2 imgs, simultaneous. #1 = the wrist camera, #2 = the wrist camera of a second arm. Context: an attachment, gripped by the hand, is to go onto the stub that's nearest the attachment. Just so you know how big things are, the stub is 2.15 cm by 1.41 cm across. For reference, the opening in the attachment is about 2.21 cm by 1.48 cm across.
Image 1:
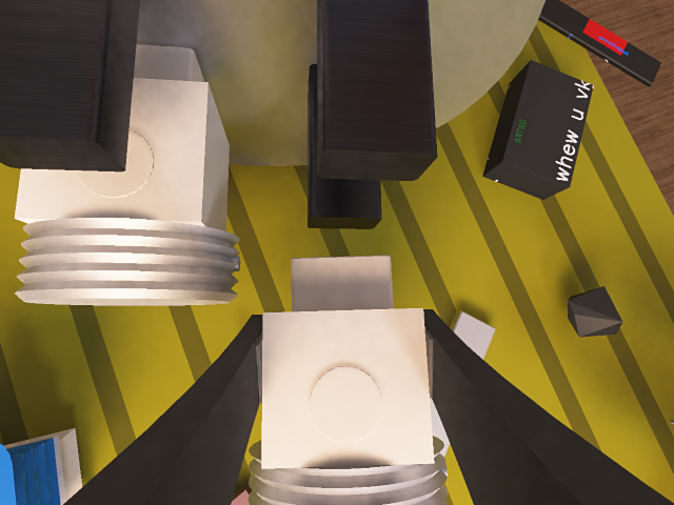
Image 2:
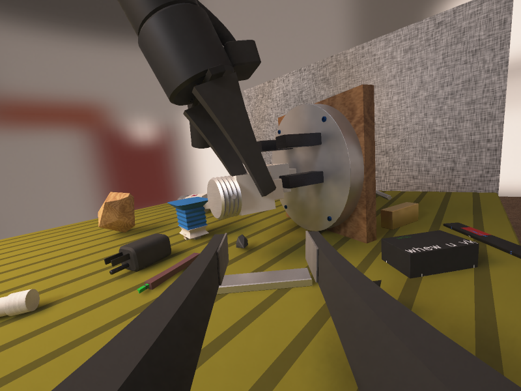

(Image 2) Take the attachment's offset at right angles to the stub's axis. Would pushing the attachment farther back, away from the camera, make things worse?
Yes
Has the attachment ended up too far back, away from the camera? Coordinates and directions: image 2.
Yes
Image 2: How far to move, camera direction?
1 mm toward the camera.
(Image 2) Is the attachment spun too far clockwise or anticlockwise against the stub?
anticlockwise
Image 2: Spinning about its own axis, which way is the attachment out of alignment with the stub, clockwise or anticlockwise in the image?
It's out anticlockwise.
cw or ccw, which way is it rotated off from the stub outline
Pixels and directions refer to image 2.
ccw
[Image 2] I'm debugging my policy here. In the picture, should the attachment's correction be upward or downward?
Upward
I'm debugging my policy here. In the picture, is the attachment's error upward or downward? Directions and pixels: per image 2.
Downward
